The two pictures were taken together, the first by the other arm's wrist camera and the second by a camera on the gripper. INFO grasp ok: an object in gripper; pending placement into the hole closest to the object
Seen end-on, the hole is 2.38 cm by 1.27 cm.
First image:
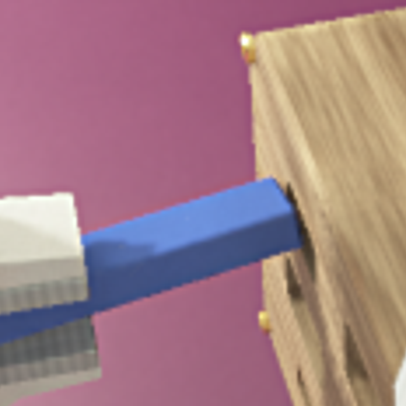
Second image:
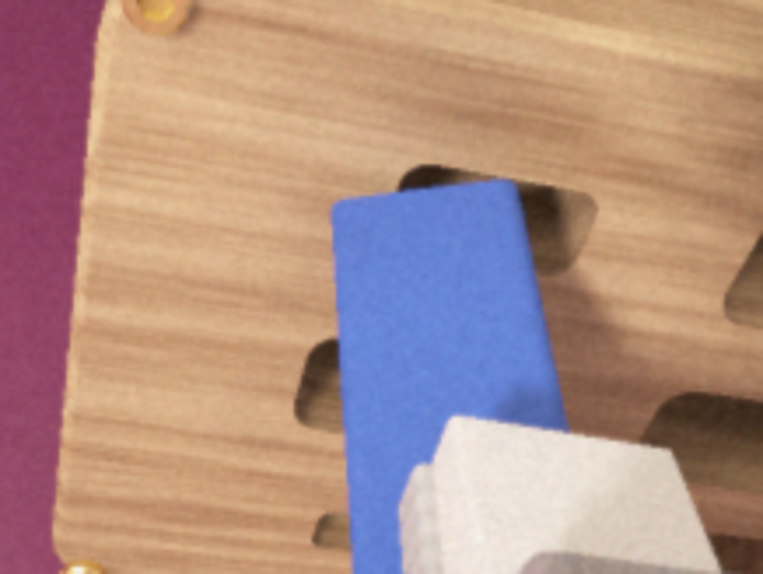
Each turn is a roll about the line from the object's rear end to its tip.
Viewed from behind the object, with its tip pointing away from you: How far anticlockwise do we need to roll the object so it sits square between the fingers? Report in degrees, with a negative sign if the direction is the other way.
-20
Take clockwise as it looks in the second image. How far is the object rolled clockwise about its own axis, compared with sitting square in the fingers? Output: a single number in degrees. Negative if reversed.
-20
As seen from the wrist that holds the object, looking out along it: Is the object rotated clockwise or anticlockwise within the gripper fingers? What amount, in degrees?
20 degrees anticlockwise
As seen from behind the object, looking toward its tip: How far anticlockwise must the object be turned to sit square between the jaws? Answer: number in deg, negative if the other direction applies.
-20
